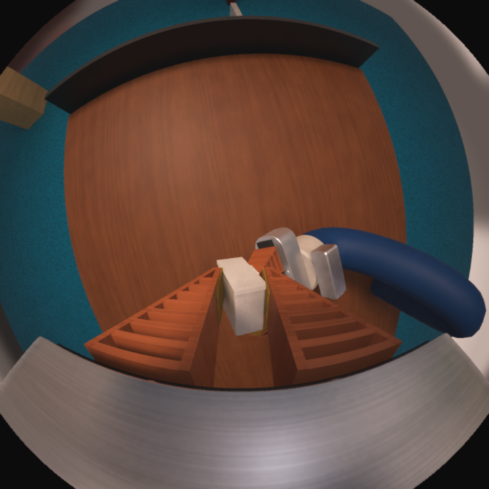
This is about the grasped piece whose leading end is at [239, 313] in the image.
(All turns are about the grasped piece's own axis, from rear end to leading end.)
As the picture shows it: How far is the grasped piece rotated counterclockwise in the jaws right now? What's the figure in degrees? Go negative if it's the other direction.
18.8
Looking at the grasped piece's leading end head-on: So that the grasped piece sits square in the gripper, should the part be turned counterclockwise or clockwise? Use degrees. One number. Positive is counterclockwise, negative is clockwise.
18.8
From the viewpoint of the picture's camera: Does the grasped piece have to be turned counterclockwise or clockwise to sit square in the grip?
clockwise
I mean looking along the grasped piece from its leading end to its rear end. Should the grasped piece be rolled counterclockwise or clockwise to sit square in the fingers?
counterclockwise
